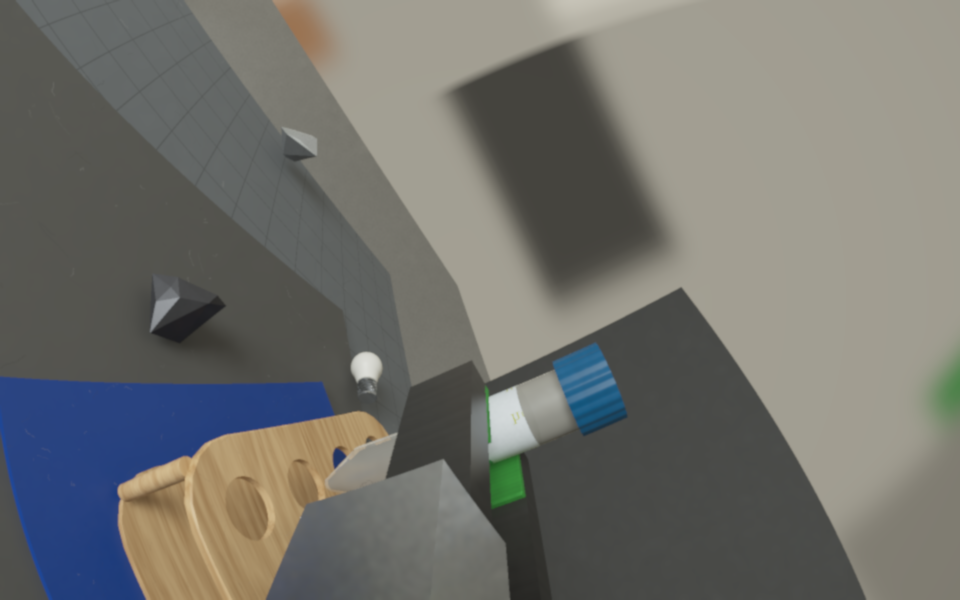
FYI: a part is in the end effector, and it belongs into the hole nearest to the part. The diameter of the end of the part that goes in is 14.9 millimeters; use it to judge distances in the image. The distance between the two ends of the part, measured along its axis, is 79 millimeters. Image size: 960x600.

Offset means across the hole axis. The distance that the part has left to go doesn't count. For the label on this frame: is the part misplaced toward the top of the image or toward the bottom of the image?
Bottom
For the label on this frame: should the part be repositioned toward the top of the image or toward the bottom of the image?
Top
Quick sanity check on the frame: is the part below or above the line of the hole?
Below
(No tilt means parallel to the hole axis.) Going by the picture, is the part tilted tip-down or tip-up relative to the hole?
tip-up
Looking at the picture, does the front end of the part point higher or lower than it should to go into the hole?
higher
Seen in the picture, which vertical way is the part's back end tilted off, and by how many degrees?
Down, 2°
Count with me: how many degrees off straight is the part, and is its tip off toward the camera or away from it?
3 degrees, away from the camera.
